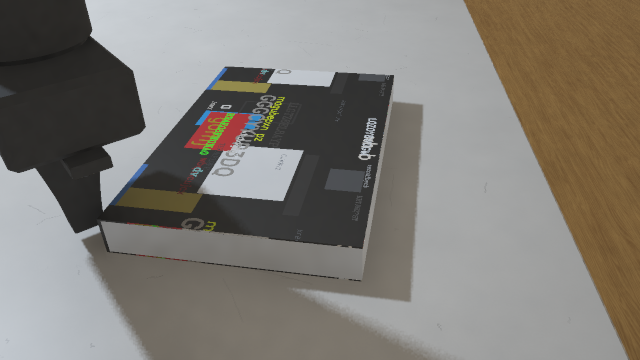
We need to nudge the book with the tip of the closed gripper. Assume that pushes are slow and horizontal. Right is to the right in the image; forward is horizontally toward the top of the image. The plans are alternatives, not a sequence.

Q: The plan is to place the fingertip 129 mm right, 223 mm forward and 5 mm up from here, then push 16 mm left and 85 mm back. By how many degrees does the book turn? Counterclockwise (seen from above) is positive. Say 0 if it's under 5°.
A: 0

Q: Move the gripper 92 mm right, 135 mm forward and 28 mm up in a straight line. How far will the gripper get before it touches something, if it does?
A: About 15 mm

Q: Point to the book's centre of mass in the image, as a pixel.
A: (276, 147)
